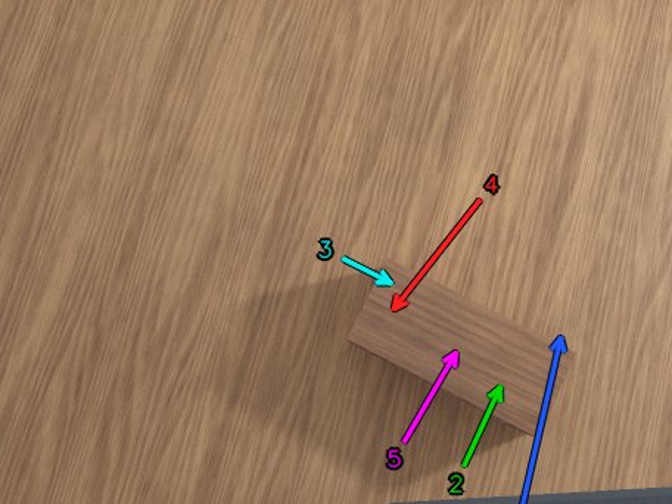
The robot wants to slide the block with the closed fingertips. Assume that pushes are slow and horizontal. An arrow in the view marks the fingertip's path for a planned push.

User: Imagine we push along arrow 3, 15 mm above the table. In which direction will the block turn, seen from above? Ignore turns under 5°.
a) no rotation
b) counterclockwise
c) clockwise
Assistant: a
